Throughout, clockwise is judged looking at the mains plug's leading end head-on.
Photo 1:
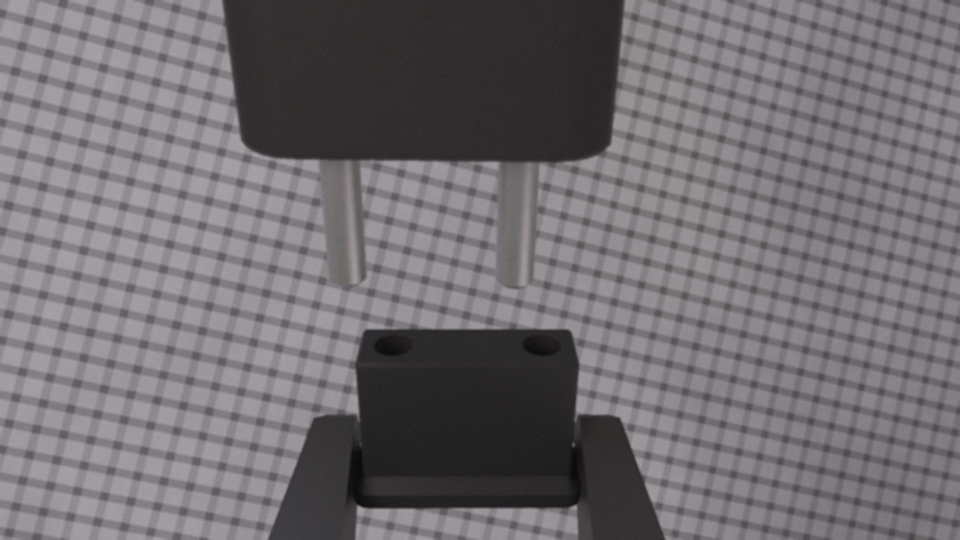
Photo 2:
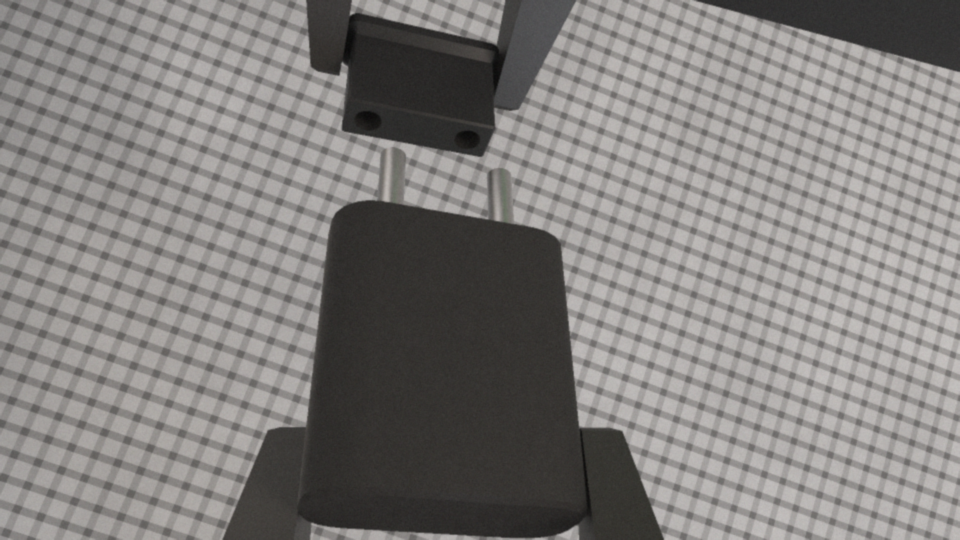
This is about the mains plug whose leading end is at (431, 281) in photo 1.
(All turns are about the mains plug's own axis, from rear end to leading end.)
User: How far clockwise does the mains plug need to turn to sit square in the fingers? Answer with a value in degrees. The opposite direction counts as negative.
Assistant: 14.8
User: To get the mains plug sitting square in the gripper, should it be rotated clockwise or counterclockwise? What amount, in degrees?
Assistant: 14.8 deg clockwise
